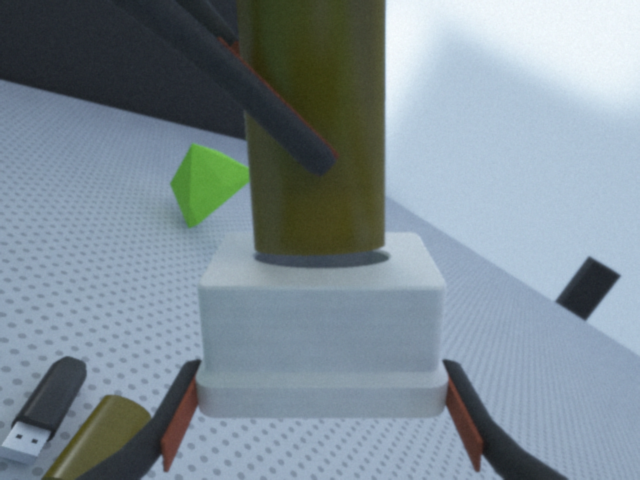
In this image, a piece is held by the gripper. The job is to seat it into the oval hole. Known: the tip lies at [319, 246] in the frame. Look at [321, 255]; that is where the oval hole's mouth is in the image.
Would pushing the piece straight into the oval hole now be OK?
No. Swing the piece's tail end 3.4 degrees closer to the camera, pivoting on its tip. Then push it straight in.
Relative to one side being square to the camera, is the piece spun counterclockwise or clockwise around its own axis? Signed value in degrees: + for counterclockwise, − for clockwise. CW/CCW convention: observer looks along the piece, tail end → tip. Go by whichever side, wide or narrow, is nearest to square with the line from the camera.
0.0
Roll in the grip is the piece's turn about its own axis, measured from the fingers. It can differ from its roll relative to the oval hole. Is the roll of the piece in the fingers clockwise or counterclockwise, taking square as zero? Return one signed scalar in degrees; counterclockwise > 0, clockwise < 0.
4.6
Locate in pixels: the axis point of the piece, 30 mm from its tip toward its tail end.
[313, 60]
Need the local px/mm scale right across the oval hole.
5.8
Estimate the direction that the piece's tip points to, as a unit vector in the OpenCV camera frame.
[0.03, 0.96, 0.27]
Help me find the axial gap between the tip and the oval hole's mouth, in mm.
1.7 mm
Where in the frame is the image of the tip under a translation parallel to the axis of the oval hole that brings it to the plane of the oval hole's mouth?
[319, 255]
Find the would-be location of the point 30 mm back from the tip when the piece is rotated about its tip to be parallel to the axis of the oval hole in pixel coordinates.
[319, 59]
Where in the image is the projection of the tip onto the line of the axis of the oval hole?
[321, 246]
